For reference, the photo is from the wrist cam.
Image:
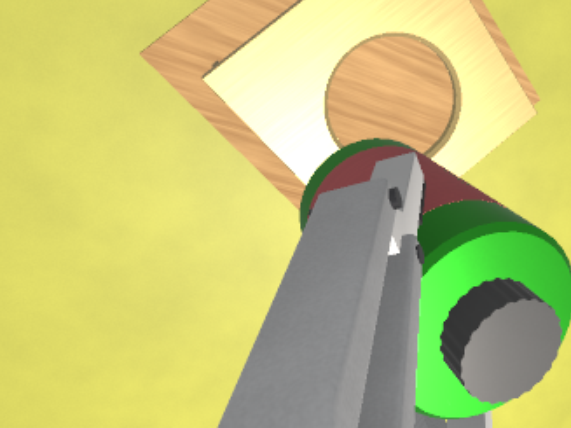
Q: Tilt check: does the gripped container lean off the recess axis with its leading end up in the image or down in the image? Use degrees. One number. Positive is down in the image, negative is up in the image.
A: +3

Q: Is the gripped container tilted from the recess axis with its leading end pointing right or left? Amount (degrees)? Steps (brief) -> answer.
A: Leading end at [372, 208]
50 mm back along its center line: [420, 257]
If it were straight, that would be at [407, 266]
The difference has a component of 13.1 px right
At about 2.91 px/mm, that's 13.1 / 2.91 = 4.5 mm
Its rear end leans asin(4.5 / 50) = 5° that way, so its leading end points left
=> 5° left

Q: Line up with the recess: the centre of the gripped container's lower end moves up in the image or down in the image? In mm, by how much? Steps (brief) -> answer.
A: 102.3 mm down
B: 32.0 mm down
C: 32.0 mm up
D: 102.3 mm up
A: Leading end at [372, 208], recess at [395, 105]
Gap along the axis ≈ 36.4 mm
Pushed straight in, it lands at [353, 177]
Its miss has a component of 66.5 px down in the image
Scale that way ≈ 2.08 px/mm
Offset = 66.5 / 2.08 = 32.0 mm
=> C
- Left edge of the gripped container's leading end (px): [304, 221]
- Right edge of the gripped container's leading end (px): [433, 195]
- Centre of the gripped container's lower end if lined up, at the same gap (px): [420, 127]
